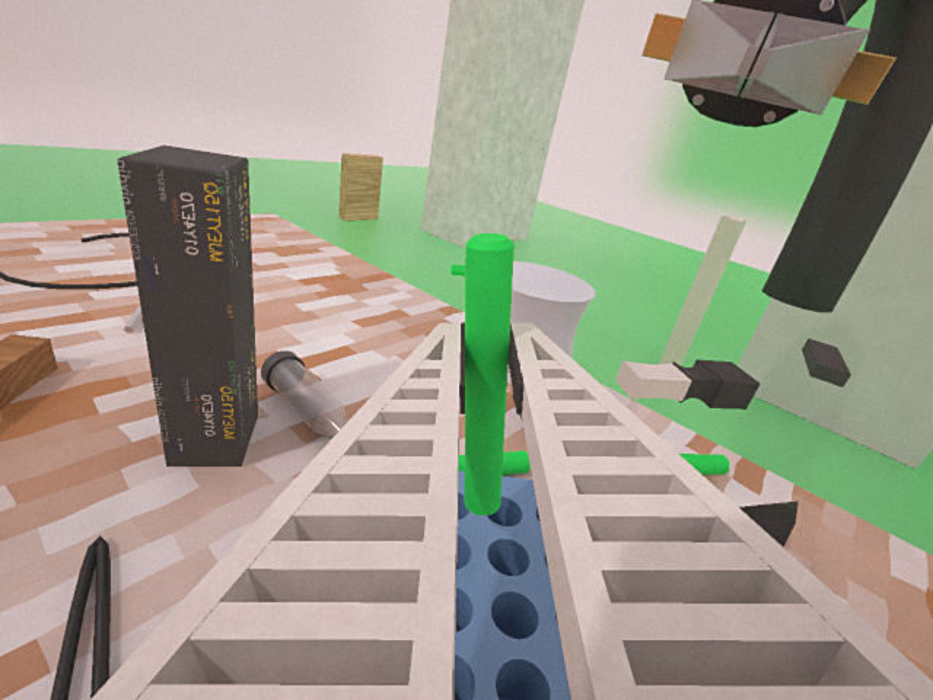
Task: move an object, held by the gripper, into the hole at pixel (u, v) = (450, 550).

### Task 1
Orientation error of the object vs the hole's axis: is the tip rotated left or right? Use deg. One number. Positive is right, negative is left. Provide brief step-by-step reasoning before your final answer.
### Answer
Tip at (482, 505)
50 mm back along its center line: (487, 316)
If it were straight, that would be at (531, 321)
The difference has a component of 43.1 px left
At about 5.14 px/mm, that's 43.1 / 5.14 = 8.4 mm
Its top leans asin(8.4 / 50) = 10° that way, so its tip points right
=> 10
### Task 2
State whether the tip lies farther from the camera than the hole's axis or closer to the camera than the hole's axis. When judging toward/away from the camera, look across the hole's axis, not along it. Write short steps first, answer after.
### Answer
Tip at (482, 505), hole at (450, 550)
Gap along the axis ≈ 10.3 mm
Pushed straight in, it lands at (474, 534)
Its miss has a component of 22.0 px farther from the camera
Scale that way ≈ 3.29 px/mm
Offset = 22.0 / 3.29 = 6.7 mm
=> Farther
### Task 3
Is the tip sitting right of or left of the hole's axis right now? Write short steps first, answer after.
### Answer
Tip at (482, 505), hole at (450, 550)
Gap along the axis ≈ 10.3 mm
Pushed straight in, it lands at (474, 534)
Its miss has a component of 20.3 px right
Scale that way ≈ 4.04 px/mm
Offset = 20.3 / 4.04 = 5.0 mm
=> Right
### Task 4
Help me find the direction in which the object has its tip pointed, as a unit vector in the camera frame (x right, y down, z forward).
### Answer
[0.00, 0.89, 0.46]
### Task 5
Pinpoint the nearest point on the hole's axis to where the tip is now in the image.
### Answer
(457, 520)
